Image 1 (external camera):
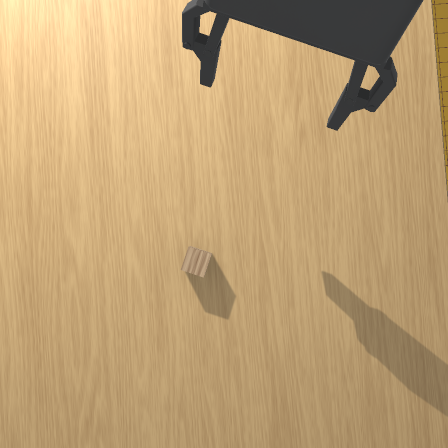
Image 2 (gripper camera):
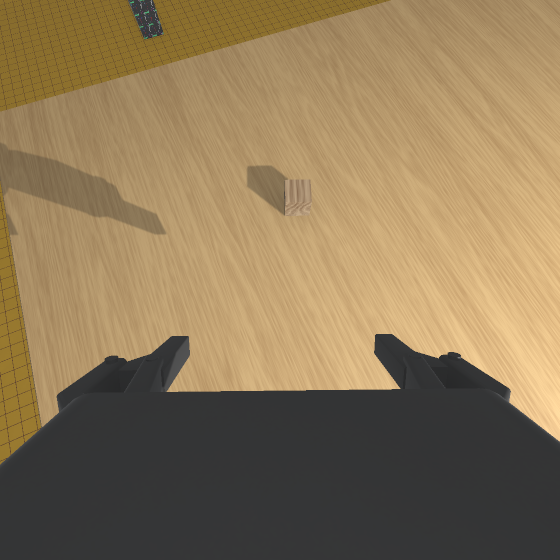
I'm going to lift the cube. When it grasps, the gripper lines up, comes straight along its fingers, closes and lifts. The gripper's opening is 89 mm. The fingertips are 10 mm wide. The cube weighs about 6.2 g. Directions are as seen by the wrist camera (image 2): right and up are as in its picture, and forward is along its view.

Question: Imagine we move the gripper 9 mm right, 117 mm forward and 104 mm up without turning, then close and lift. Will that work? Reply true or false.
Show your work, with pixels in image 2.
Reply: Open fingertips: [240, 196] and [342, 196]
Their height above the table: 10 mm
Way in: clear.
The fingers overlap it by 16 mm from their tips.
Width at the pads: 21 mm
Once gripped, the pads press on it head-on.
Weight: about 6.2 g
Center of mass: [297, 198]
The pads can hold that.
Answer: true

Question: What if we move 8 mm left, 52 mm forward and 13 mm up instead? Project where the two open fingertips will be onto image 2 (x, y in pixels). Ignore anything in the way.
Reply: [200, 308] and [337, 307]

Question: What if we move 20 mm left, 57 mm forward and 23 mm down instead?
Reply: [184, 361] and [317, 360]

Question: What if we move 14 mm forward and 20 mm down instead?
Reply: [197, 378] and [366, 376]

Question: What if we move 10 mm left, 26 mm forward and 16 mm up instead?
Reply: [185, 307] and [342, 306]

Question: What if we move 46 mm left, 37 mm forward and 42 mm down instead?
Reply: [131, 402] and [279, 400]

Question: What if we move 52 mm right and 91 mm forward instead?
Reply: [290, 320] and [403, 319]

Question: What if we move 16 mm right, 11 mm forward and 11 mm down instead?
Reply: [226, 362] and [398, 361]
